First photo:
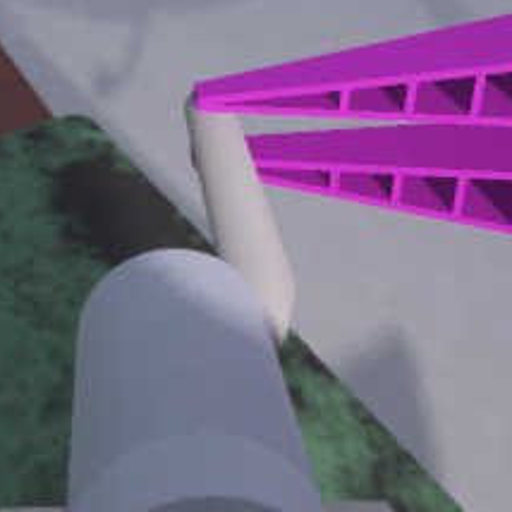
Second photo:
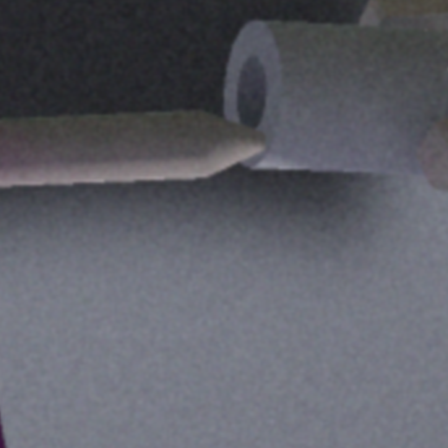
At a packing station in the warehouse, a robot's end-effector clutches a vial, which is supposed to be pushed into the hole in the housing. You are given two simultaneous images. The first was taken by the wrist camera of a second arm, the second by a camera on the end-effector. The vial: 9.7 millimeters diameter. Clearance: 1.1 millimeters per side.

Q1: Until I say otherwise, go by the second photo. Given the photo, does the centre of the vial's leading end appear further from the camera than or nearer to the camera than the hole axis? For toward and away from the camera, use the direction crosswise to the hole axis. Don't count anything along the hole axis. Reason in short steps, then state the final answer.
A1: The second photo: tip at (263, 140), hole at (251, 93)
The first photo: tip at (275, 343), hole at (171, 336)
Let g be the gap along the axis, d the offset away from the second photo's camera, and s the offset downward in the second photo
s ≈ 6.9 mm
In the second photo it looks -2.1 mm out along the axis: 0.93 g + 0.37 d - 0.01 s = -2.1
In the first photo it looks 12.8 mm across the axis (right is positive): -0.63 d + 0.78 s = 12.8
Solving: g = 2.5 mm, d = -11.8 mm
Answer: nearer
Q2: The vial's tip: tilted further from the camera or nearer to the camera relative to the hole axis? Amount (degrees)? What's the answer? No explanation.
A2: 7° nearer
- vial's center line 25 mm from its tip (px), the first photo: (237, 209)
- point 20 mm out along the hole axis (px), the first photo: (160, 240)
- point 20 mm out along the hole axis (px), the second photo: (124, 87)
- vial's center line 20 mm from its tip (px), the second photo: (123, 147)
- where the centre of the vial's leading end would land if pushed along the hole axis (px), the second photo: (280, 141)
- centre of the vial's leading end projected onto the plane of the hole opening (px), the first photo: (280, 357)
